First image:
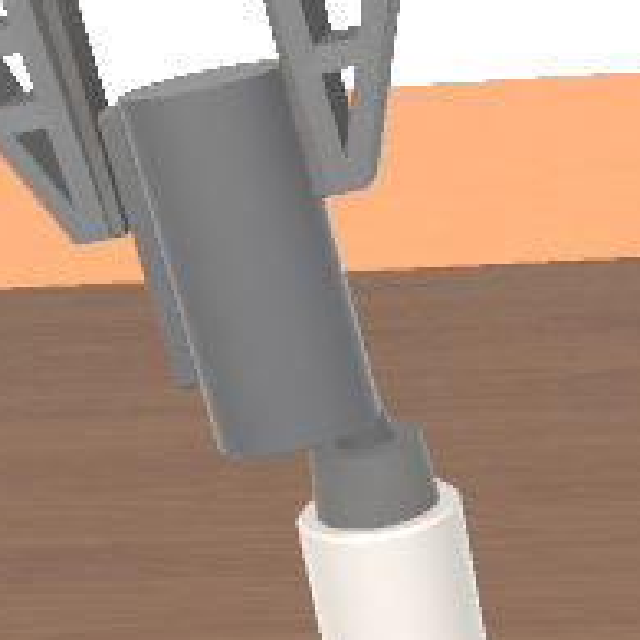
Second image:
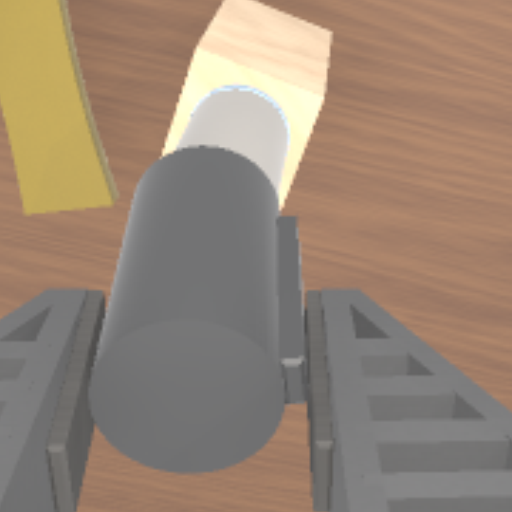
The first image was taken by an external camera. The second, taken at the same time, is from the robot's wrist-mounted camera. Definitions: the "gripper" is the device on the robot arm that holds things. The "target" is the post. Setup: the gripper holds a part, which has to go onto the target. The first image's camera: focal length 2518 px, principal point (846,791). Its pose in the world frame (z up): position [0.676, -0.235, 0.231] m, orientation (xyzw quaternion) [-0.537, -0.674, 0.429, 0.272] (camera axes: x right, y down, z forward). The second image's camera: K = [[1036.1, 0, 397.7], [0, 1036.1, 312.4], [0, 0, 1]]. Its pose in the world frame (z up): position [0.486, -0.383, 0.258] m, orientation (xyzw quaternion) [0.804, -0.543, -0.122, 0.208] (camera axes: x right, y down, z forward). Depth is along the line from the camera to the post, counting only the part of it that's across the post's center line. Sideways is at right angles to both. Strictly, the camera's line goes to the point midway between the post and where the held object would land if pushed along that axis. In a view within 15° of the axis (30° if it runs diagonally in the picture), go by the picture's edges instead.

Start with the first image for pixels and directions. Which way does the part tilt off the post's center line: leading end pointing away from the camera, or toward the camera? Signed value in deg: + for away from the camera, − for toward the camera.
-6

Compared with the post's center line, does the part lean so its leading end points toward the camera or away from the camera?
toward

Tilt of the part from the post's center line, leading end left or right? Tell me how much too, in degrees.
4° right

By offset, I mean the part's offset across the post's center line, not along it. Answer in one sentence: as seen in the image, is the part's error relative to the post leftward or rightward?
Its error is leftward.

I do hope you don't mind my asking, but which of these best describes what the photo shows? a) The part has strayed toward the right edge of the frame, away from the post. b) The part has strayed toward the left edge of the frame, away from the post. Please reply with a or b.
b

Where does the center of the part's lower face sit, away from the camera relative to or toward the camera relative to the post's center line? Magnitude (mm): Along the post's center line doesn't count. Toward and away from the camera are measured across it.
14.4 mm toward
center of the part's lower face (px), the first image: (301,431)
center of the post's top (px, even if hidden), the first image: (355,392)
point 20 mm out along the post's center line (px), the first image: (324,231)
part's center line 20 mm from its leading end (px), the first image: (253,262)
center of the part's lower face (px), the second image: (207,211)
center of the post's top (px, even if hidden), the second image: (180,310)
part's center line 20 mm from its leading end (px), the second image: (199,291)
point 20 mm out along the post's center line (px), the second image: (154,386)
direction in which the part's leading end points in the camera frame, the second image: [-0.11, -0.54, 0.83]
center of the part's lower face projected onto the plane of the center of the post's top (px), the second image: (208,208)
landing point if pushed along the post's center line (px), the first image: (303,441)
